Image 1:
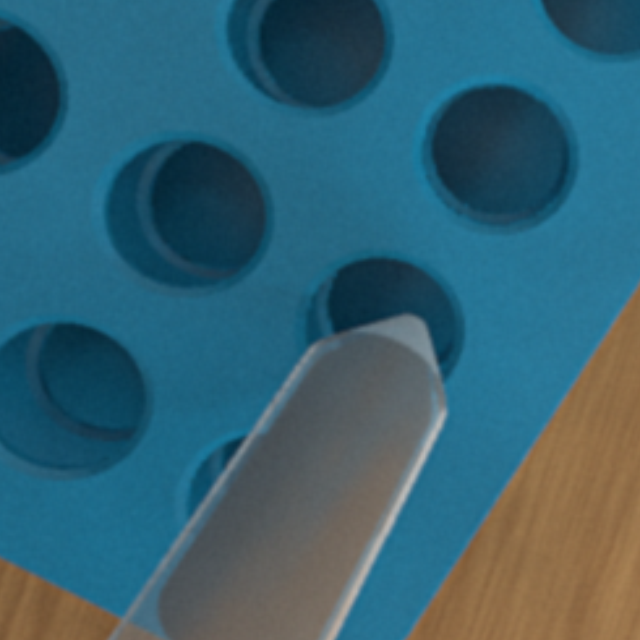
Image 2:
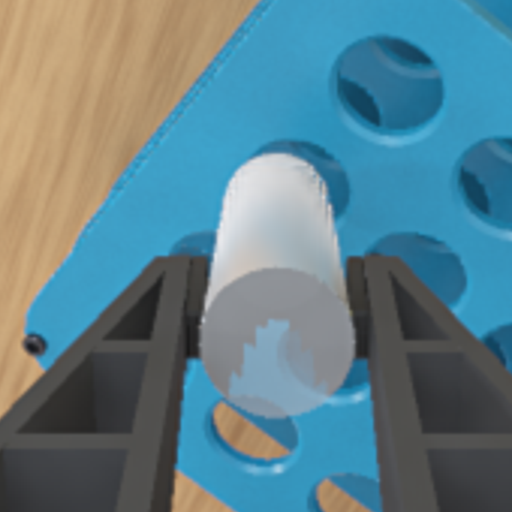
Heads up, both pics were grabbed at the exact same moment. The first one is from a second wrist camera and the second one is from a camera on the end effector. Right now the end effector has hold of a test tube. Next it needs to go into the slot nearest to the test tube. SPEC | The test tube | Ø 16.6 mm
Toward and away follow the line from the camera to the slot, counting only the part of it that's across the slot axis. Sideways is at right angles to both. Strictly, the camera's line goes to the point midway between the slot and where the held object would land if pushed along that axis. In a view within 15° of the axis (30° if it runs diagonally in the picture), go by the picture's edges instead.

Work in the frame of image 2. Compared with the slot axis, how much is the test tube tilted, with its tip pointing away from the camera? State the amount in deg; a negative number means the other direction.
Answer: 26

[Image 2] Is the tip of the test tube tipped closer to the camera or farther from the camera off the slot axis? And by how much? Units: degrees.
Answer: 26 deg farther

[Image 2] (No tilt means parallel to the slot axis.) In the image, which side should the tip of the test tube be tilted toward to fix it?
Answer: Right
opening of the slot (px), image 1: (380, 329)
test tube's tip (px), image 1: (409, 330)
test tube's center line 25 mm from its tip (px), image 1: (341, 446)
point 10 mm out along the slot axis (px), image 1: (373, 340)
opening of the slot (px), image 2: (298, 190)
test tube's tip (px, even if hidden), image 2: (277, 189)
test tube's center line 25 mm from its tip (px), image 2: (277, 218)
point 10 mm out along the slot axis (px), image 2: (282, 221)
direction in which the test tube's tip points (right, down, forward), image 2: [0.00, -0.24, 0.97]
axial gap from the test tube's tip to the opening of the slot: 0.10 cm
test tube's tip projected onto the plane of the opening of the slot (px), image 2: (278, 186)
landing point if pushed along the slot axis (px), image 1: (410, 329)

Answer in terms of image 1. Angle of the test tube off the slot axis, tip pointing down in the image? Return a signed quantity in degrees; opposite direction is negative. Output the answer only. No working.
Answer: -22

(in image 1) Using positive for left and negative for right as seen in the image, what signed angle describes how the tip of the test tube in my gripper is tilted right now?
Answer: -14°
